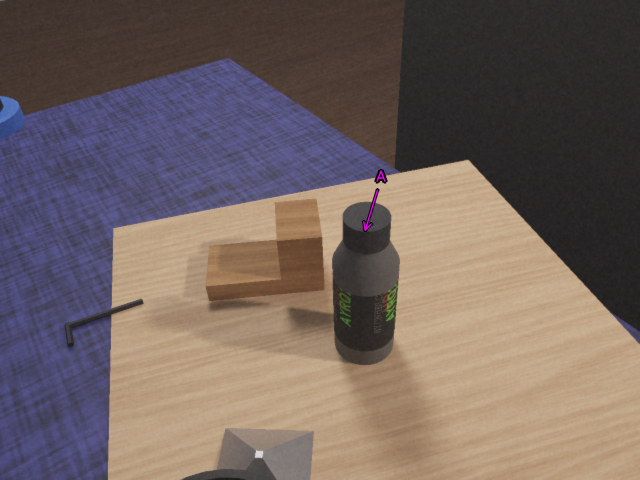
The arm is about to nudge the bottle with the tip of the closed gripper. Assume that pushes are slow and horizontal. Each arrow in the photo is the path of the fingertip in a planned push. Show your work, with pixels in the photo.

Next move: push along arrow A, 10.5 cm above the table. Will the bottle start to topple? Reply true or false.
Center of mass: (365, 292)
Path: (377, 189) to (365, 230)
The push is 10.5 cm up, and the edge of the base is 2.1 cm past the center of mass.
Tipping takes table friction over about 0.2, and most tables have more.
Answer: true
